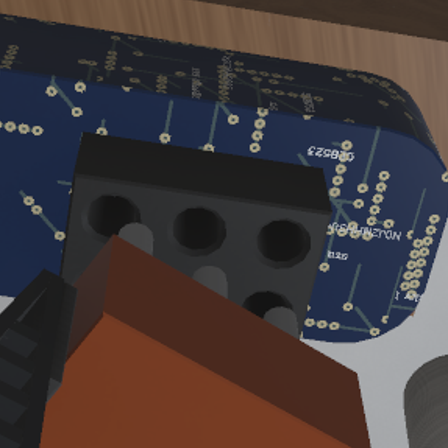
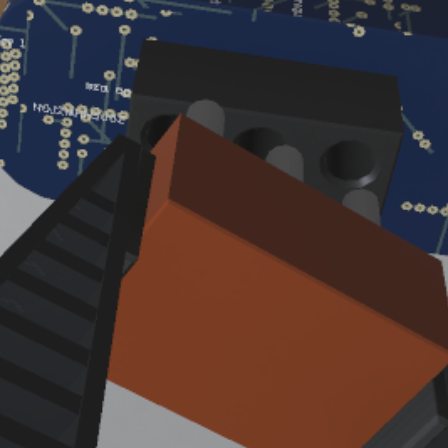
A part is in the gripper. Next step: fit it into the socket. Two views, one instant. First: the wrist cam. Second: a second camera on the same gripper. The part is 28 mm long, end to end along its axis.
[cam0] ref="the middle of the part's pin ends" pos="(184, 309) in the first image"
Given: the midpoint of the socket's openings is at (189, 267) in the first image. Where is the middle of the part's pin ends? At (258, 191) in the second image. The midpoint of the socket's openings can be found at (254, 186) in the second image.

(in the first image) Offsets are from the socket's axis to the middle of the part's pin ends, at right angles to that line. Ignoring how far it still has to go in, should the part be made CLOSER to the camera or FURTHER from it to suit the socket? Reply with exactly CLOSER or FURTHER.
CLOSER
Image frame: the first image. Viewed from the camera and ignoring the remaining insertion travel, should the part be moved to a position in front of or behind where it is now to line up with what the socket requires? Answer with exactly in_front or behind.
in_front
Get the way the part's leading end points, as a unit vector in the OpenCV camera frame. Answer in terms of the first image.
[0.01, -0.45, 0.89]
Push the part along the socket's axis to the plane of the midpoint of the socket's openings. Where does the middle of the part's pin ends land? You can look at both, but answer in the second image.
(259, 165)
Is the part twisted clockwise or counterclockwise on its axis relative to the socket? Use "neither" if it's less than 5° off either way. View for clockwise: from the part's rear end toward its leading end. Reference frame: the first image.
clockwise
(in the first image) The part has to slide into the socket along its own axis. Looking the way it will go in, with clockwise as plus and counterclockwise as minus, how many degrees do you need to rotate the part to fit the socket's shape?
-25°
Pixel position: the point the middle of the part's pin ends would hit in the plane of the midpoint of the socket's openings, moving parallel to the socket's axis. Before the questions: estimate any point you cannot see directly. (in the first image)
(184, 288)
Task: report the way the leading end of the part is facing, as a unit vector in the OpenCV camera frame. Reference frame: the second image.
[0.01, -0.45, 0.89]
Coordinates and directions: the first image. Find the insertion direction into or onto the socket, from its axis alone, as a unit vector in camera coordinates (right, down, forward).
[0.00, -0.42, 0.91]
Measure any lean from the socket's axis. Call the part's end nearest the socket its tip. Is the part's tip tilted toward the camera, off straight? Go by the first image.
Yes.
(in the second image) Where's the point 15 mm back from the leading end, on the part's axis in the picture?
(254, 271)
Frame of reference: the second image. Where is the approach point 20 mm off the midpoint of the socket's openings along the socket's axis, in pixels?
(248, 295)
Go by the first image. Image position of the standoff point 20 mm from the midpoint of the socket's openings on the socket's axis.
(188, 355)
